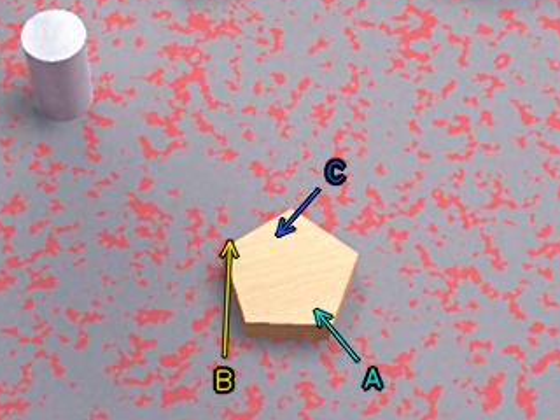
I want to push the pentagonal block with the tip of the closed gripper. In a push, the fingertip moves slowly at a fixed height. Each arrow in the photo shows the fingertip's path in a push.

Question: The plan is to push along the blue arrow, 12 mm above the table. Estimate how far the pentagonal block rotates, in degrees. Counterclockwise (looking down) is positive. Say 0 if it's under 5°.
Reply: 22
